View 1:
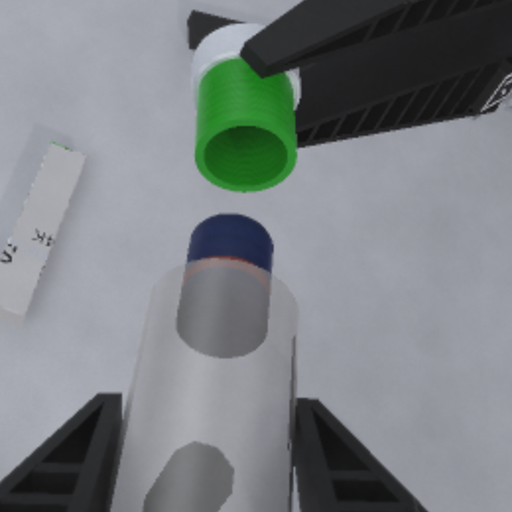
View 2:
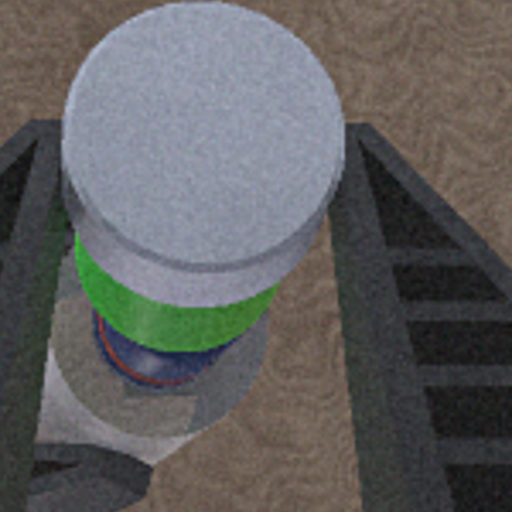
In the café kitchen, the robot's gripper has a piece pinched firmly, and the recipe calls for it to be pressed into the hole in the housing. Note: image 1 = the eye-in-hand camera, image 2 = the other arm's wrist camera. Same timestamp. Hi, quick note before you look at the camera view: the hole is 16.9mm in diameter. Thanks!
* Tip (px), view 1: (231, 243)
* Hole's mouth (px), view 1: (245, 157)
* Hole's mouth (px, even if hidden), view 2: (180, 242)
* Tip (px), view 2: (184, 289)
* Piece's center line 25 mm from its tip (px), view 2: (151, 328)
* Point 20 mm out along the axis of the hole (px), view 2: (167, 303)
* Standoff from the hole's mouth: 21.8 mm
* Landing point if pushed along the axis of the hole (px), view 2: (200, 222)
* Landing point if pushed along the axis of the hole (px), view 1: (232, 160)
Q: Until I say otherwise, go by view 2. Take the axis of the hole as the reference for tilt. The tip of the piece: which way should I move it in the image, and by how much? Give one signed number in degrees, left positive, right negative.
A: 6°
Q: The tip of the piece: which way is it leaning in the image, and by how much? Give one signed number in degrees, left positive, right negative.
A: -6°
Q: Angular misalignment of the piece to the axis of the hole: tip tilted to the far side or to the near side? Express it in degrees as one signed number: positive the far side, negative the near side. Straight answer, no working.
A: -5
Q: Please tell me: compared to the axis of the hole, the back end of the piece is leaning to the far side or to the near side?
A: Far side
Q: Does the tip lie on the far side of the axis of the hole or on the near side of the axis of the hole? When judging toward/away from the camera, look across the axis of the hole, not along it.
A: Far side
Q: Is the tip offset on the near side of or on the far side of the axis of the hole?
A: Far side
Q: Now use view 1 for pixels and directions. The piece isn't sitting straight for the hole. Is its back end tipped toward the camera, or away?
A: Toward
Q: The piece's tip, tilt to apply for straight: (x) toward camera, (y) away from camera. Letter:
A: x
